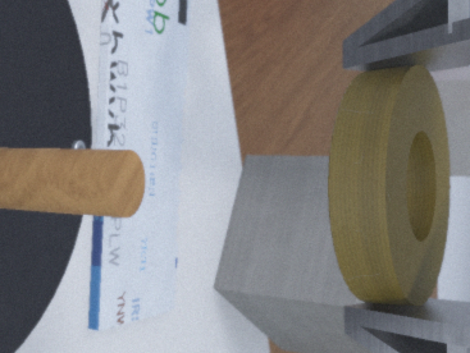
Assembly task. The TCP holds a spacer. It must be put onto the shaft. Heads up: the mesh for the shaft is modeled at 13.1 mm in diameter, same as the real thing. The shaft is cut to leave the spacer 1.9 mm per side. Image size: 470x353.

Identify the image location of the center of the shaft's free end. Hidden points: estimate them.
(128, 183)

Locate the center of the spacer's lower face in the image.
(369, 187)

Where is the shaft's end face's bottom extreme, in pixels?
(126, 218)

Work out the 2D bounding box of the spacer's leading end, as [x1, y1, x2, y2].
[327, 72, 402, 301]

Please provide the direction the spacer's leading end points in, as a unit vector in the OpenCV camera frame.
[-0.76, -0.02, 0.65]

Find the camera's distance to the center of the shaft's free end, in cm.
13.5 cm

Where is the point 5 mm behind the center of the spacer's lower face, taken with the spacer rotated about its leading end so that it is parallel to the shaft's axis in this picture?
(403, 189)

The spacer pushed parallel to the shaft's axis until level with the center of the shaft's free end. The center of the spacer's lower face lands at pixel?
(138, 178)

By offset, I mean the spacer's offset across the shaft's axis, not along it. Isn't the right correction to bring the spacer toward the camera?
Yes

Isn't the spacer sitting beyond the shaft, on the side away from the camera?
Yes

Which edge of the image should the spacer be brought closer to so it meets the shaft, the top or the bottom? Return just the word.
bottom

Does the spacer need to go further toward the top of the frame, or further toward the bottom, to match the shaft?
Further toward the bottom

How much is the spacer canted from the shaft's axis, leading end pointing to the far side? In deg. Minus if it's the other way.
4

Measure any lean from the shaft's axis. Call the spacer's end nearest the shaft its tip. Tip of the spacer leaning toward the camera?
No

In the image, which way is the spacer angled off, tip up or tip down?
Tip down

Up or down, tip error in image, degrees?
Down 4°

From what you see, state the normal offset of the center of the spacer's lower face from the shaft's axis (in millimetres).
4
